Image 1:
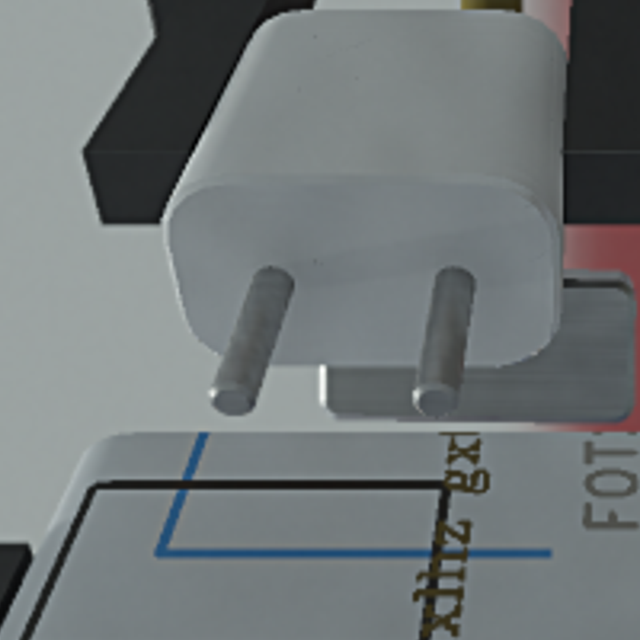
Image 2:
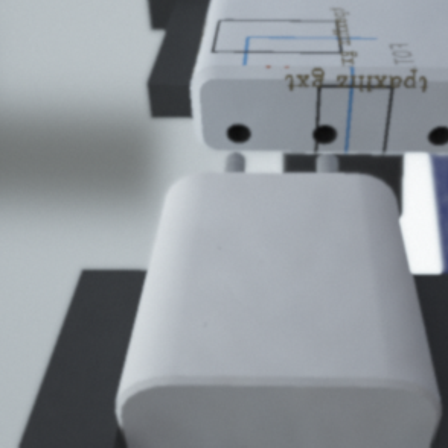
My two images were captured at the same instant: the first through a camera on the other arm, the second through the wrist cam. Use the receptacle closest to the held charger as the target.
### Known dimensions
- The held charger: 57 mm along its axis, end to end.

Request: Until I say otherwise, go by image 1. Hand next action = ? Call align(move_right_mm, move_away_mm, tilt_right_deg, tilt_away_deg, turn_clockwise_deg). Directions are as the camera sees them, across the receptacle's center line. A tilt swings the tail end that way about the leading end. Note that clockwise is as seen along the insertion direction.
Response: align(0.0, 0.0, 0, 0, 0)
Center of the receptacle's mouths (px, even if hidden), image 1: (315, 472)
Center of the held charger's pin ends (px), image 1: (333, 403)
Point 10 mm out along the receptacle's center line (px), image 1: (335, 392)
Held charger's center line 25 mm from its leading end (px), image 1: (374, 242)
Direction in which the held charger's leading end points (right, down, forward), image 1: [0.00, 0.54, -0.84]
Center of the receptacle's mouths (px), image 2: (281, 134)
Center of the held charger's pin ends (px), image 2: (281, 159)
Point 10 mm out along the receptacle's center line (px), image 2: (281, 163)
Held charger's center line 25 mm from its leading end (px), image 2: (280, 251)
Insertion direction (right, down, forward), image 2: [0.01, -0.54, 0.84]
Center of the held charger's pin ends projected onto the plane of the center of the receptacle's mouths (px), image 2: (281, 134)
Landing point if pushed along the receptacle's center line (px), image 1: (315, 472)
